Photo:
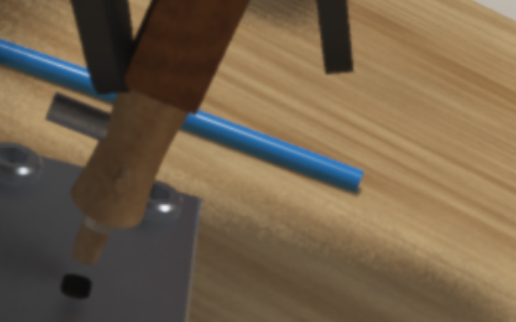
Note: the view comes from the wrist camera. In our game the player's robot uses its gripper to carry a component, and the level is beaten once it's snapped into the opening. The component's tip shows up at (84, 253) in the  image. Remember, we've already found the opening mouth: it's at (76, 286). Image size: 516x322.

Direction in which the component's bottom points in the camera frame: [-0.46, 0.78, 0.43]
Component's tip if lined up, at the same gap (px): (83, 259)

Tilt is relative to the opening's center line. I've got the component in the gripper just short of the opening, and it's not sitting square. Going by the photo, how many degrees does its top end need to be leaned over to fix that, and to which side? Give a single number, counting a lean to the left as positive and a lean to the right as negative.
8°

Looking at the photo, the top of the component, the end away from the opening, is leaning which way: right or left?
right
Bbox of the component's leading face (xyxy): [72, 242, 96, 264]
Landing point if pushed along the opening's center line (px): (77, 280)
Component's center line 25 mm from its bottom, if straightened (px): (147, 20)

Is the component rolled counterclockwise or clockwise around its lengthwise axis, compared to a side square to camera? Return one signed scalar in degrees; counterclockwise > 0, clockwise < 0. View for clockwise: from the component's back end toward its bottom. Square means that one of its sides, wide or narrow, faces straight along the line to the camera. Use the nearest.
6
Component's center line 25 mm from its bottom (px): (182, 36)
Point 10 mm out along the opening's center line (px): (99, 199)
